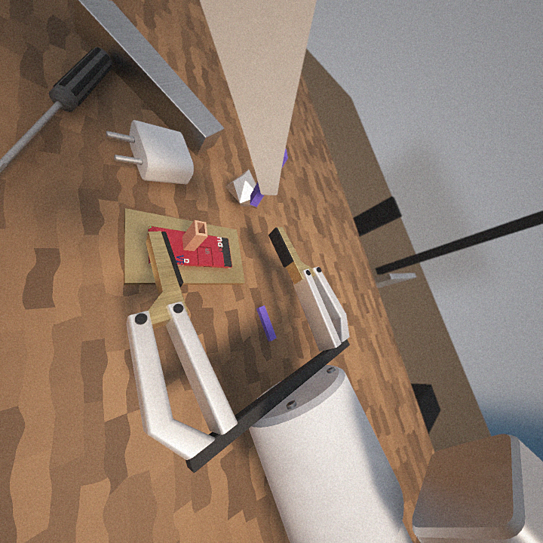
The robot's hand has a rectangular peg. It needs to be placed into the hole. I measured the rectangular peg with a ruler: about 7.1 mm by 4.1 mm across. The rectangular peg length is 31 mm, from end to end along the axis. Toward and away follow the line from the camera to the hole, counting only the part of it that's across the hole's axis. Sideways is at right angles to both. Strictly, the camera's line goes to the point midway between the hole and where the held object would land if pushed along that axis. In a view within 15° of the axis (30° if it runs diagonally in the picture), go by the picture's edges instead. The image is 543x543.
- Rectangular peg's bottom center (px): (253, 201)
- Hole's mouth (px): (201, 228)
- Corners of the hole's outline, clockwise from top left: (197, 222), (204, 223), (205, 233), (198, 232)
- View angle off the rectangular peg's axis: 54°
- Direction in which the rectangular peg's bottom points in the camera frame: [-0.49, 0.46, 0.74]
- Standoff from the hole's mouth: 44.6 mm
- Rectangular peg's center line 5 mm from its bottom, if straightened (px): (258, 196)
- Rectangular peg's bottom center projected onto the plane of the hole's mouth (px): (218, 236)
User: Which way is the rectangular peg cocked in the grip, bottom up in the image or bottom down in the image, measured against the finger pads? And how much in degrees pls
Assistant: 11° down
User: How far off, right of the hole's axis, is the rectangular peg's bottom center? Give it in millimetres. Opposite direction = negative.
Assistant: 11.9
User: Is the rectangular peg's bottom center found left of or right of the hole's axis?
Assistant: Right
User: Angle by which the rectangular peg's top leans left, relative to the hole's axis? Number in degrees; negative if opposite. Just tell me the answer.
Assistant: 11
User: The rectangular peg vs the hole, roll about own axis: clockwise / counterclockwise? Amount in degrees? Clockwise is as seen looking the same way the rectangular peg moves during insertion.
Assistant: Can't tell exactly from this view: somewhere between 23° clockwise and 5° counterclockwise. I'd look again from closer, or from another side.
